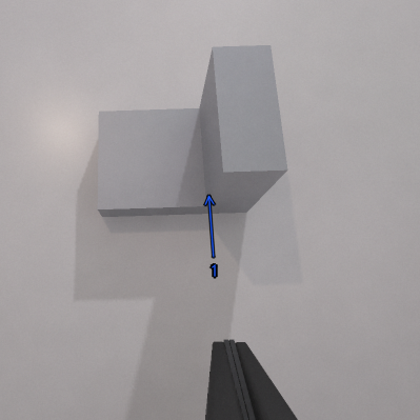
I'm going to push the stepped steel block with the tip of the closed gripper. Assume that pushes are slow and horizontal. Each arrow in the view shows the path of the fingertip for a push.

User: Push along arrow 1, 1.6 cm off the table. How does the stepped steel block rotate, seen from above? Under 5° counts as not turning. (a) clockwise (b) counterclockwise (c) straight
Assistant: c
